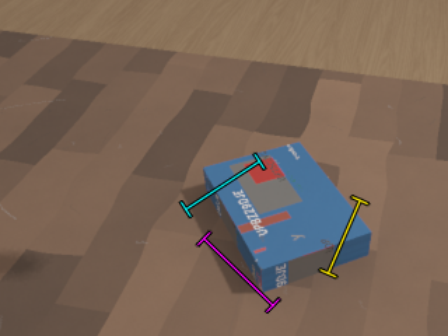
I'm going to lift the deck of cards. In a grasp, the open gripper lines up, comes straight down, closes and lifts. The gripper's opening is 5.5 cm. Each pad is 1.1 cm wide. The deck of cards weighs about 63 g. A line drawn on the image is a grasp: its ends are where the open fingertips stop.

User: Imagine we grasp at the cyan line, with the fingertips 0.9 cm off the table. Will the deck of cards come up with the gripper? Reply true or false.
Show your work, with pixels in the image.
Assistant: Open fingertips: [185, 209] and [259, 161]
Way in: a finger hits the deck of cards at [278, 148].
Answer: false
